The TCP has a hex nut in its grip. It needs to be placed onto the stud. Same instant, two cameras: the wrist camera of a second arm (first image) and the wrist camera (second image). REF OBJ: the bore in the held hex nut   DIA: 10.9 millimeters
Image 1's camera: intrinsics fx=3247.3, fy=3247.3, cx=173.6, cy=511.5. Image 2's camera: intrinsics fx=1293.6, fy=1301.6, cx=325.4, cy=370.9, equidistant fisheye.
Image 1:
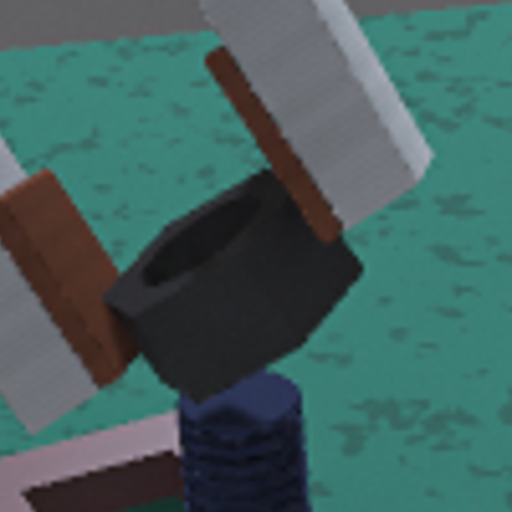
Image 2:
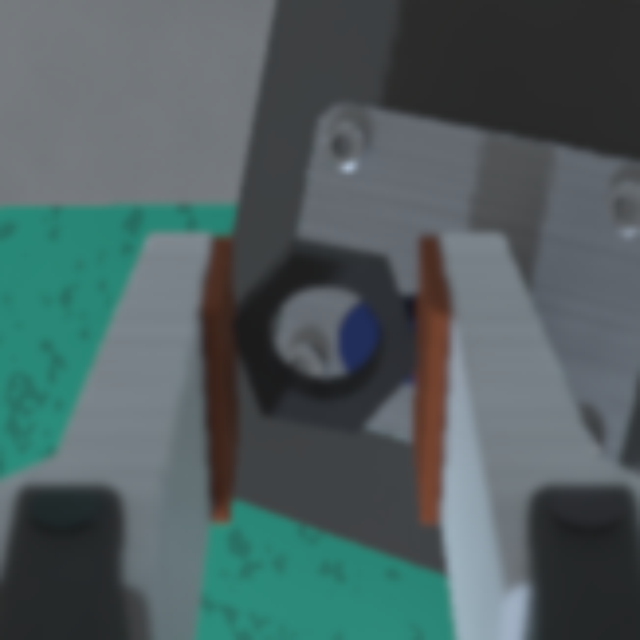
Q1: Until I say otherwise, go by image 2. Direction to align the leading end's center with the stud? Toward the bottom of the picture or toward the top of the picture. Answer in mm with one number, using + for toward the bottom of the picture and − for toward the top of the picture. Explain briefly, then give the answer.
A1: Leading end at (325, 323), stud at (376, 343)
Gap along the axis ≈ 6.9 mm
Pushed straight on, it lands at (357, 320)
Its miss has a component of 24.6 px toward the top of the picture
Scale that way ≈ 9.67 px/mm
Offset = 24.6 / 9.67 = 2.5 mm
So: 2.5
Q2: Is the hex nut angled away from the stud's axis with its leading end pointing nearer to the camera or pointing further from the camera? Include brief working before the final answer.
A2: Leading end at (325, 323)
10 mm back along its center line: (325, 348)
If it were straight, that would be at (273, 328)
The difference has a component of 41.9 px nearer to the camera
At about 9.33 px/mm, that's 41.9 / 9.33 = 4.5 mm
Its back end leans asin(4.5 / 10) = 27° that way, so its leading end points further from the camera
So: Further
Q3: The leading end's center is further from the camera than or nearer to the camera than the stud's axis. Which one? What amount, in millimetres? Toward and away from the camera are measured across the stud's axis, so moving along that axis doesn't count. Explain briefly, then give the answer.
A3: Image 2: leading end at (325, 323), stud at (376, 343)
Image 1: leading end at (264, 329), stud at (238, 397)
Let g be the gap along the axis, d the offset away from image 2's camera, and s the offset downward in image 2
s ≈ -2.5 mm
In image 2 it looks 4.7 mm out along the axis: 0.45 g + 0.89 d + 0.02 s = 4.7
In image 1 it looks 4.9 mm out along the axis: 0.87 g + 0.11 d + 0.49 s = 4.9
Solving: g = 6.8 mm, d = 1.9 mm
So: 1.9 mm further
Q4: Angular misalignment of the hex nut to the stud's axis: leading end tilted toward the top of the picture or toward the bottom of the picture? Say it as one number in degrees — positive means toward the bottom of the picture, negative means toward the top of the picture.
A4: -14
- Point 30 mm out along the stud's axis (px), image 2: (214, 364)
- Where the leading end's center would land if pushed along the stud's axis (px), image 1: (270, 408)
